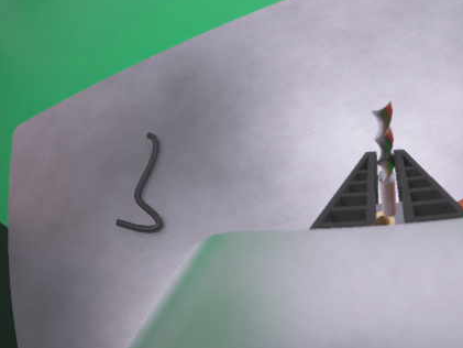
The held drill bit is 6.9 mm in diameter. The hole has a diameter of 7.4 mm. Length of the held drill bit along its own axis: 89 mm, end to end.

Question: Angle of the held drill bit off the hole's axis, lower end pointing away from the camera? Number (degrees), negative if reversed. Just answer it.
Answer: +3
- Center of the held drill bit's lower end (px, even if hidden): (389, 211)
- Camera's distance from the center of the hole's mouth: 21.8 cm
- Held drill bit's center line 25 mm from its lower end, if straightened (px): (387, 188)

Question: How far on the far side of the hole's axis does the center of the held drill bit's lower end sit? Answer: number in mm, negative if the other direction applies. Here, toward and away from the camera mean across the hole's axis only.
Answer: +0.7

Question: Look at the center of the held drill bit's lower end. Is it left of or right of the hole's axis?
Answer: Right
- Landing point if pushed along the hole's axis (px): (390, 220)
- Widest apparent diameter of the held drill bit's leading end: 11 px
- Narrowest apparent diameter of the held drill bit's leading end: 10 px
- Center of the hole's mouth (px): (382, 222)
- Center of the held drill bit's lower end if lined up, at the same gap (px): (381, 213)
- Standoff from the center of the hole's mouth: 11.4 mm
